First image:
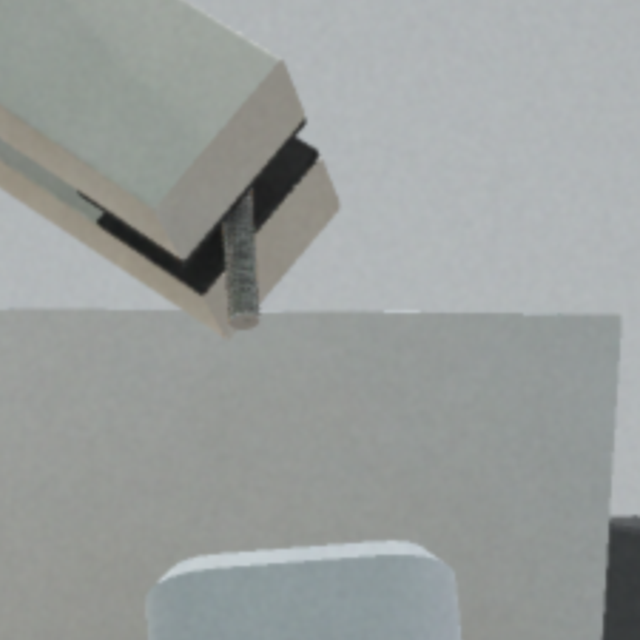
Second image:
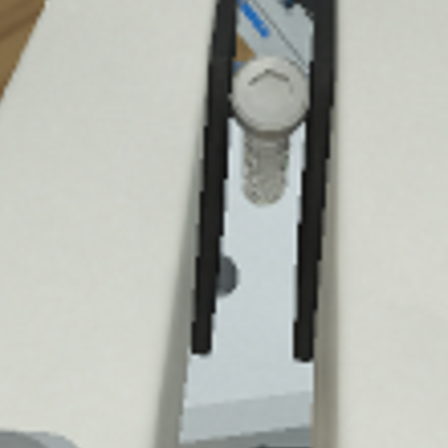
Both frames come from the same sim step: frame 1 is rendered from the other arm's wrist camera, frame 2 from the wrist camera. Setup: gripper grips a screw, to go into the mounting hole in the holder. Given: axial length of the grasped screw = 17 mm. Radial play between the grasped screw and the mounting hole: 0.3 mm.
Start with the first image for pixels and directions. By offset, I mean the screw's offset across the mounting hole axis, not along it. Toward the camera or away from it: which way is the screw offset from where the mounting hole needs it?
Toward
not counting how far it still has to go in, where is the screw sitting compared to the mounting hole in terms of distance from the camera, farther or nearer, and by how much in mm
nearer, 2.8 mm
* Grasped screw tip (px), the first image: (244, 322)
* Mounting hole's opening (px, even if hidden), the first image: (286, 607)
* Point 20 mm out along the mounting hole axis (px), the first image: (272, 404)
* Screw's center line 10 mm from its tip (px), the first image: (238, 227)
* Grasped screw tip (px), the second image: (263, 185)
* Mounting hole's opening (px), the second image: (215, 276)
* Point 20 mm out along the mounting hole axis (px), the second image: (216, 194)
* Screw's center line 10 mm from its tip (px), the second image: (267, 133)
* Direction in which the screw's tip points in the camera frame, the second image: [-0.06, 0.51, 0.86]
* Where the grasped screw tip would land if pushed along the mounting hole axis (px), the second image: (255, 297)
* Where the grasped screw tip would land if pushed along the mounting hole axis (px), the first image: (261, 597)
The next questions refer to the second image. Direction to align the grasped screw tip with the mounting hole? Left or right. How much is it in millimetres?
Left, 3.1 mm
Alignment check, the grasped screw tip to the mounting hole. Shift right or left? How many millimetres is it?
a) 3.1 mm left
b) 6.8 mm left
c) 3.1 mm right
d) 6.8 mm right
a
